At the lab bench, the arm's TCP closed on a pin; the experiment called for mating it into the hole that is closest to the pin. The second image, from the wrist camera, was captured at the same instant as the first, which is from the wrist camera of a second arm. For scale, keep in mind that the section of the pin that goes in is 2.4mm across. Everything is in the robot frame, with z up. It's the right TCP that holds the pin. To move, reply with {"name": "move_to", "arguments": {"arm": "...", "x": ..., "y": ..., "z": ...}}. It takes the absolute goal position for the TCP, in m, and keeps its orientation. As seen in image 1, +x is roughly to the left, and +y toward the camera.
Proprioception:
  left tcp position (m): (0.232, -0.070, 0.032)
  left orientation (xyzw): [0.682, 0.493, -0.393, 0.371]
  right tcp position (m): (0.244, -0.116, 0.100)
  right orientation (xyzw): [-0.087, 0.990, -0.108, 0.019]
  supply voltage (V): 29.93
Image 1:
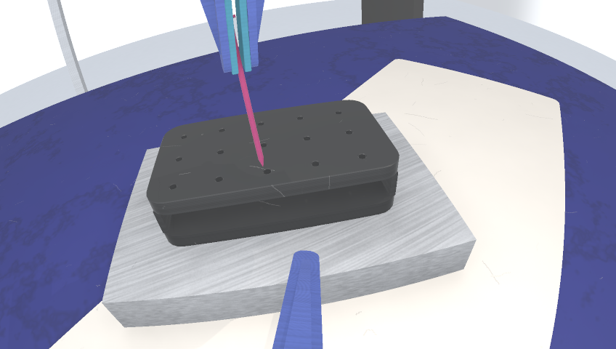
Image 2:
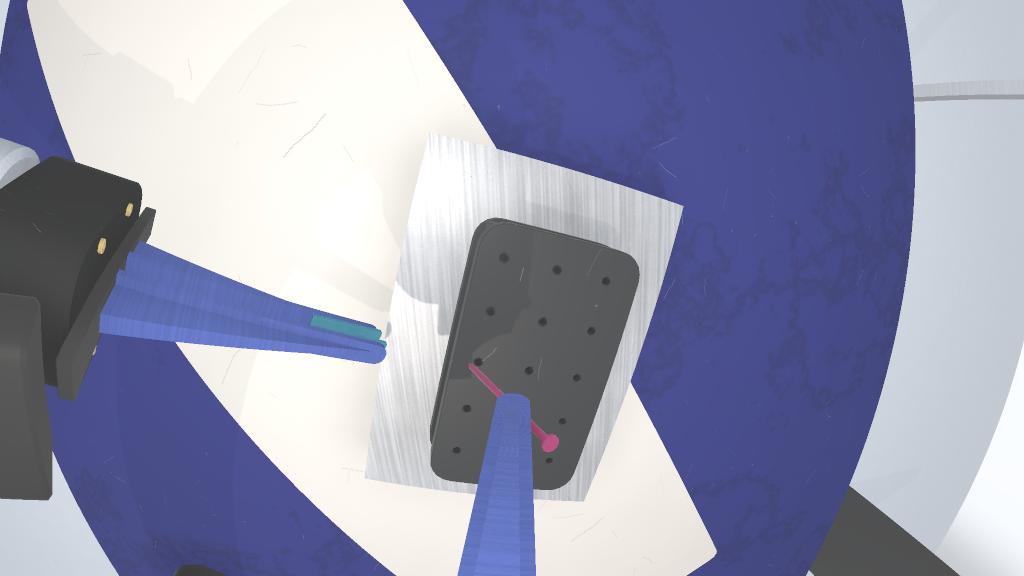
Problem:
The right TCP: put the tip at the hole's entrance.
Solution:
{"name": "move_to", "arguments": {"arm": "right", "x": 0.243, "y": -0.121, "z": 0.094}}

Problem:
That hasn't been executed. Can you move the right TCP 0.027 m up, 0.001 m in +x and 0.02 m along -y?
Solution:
{"name": "move_to", "arguments": {"arm": "right", "x": 0.245, "y": -0.136, "z": 0.127}}
